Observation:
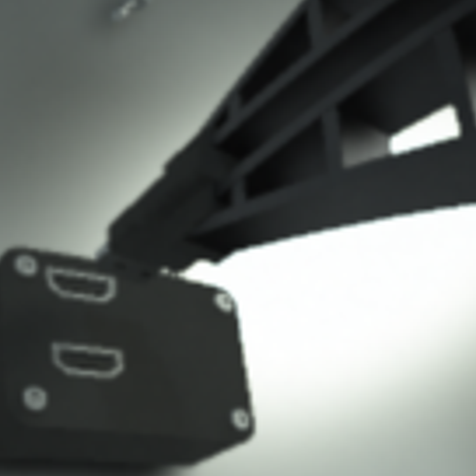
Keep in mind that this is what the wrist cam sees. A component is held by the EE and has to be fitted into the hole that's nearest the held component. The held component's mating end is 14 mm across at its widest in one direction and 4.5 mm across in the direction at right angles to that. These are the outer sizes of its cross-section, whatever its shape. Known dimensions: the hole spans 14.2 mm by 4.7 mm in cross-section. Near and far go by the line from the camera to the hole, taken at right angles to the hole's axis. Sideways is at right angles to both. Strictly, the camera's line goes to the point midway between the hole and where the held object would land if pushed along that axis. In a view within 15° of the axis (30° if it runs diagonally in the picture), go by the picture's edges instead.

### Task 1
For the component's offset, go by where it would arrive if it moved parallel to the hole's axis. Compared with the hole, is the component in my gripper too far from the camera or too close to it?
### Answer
It's too far from the camera.
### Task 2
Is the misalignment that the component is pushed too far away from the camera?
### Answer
Yes
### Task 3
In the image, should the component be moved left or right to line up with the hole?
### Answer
Left
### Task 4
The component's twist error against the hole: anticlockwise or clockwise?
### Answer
The twist error is clockwise.
